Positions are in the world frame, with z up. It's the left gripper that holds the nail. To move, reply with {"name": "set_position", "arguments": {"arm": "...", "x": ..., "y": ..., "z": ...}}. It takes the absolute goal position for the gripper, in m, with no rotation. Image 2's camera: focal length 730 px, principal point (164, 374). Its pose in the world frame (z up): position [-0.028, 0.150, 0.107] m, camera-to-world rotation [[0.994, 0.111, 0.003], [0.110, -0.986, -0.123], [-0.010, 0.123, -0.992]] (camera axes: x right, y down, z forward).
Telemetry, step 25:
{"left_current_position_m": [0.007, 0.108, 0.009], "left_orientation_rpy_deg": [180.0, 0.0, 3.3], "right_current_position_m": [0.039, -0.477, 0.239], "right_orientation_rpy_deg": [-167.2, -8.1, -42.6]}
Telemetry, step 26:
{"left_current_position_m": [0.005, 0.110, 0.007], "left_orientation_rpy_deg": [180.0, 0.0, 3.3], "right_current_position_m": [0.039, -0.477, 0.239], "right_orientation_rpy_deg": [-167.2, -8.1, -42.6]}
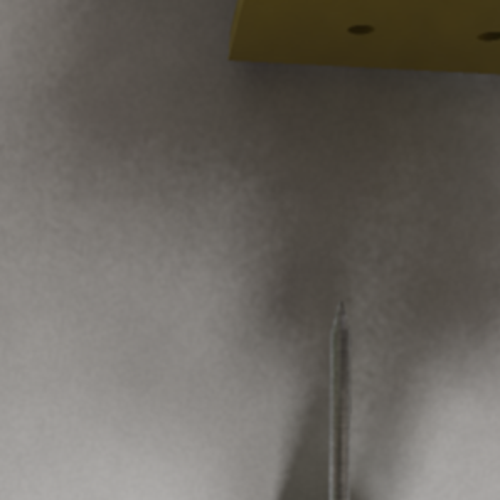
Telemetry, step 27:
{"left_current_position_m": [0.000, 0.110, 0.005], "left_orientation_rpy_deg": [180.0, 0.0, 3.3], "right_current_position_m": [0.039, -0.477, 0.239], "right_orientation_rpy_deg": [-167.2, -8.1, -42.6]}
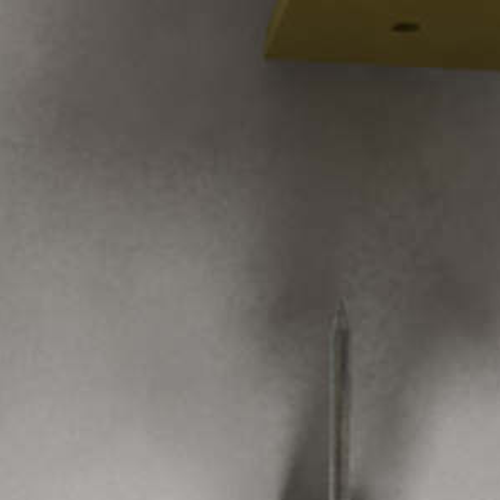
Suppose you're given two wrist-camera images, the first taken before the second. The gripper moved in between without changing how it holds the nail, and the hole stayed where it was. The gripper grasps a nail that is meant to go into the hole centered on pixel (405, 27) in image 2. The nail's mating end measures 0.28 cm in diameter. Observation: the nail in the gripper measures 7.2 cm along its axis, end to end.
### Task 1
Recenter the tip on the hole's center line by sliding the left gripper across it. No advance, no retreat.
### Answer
{"name": "set_position", "arguments": {"arm": "left", "x": 0.004, "y": 0.110, "z": 0.011}}
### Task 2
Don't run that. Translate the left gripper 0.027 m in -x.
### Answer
{"name": "set_position", "arguments": {"arm": "left", "x": -0.027, "y": 0.110, "z": 0.005}}
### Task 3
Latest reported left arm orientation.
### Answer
[180.0, 0.0, 3.3]
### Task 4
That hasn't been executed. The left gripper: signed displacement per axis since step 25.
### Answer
[-0.007, 0.002, -0.004]
